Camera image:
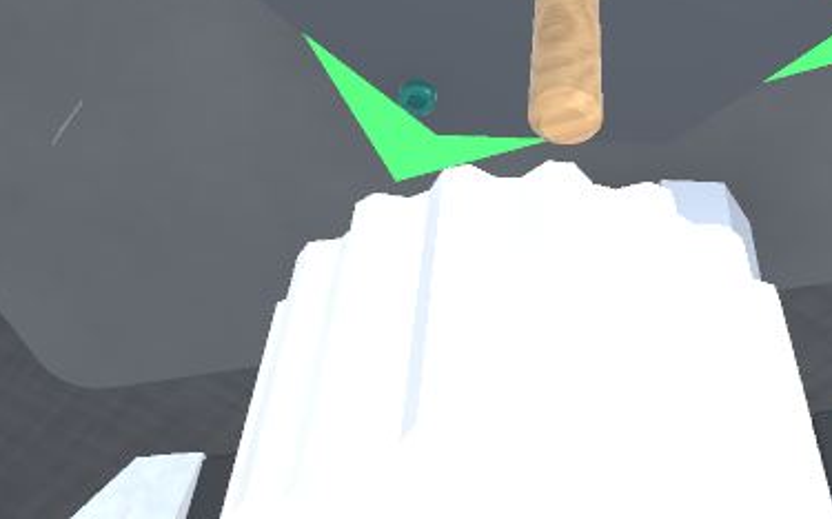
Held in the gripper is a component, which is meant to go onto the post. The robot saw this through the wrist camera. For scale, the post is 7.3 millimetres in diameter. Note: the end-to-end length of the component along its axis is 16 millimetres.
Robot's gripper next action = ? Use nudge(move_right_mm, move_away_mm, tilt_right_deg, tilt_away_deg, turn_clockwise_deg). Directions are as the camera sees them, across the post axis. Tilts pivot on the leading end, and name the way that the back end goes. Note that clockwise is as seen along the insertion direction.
nudge(2.4, 4.2, -2, 0, 0)
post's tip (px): [564, 125]
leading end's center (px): [527, 349]
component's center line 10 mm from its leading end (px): [527, 498]
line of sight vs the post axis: 43 degrees
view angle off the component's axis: 54 degrees
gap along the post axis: 0.0268 m
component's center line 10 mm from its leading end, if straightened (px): [520, 498]
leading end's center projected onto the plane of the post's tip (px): [540, 90]
